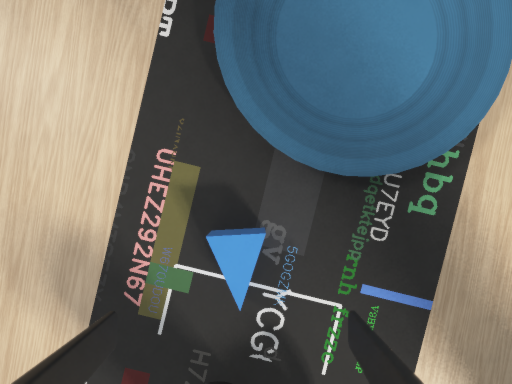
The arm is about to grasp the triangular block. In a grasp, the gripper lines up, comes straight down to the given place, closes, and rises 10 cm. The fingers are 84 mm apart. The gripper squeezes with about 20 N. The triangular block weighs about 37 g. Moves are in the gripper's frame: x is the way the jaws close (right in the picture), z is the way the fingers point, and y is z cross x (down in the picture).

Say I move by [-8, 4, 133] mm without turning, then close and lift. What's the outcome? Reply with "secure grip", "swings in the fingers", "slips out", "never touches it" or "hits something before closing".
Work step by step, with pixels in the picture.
Open fingertips: [180, 258] and [290, 258]
Their height above the table: 22 mm
Way in: clear.
The fingers overlap it by 11 mm from their tips.
Width at the pads: 33 mm
Once gripped, the pads press on it about 20° from head-on.
Weight: about 37 g
Center of mass: [238, 255], 1 mm horizontally from the middle of where it's gripped
The pads can hold that.
Answer: secure grip

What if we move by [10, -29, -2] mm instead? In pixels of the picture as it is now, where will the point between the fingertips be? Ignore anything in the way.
[259, 248]

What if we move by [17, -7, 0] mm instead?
[280, 308]

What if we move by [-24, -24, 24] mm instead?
[181, 250]

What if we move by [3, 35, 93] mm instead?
[248, 319]
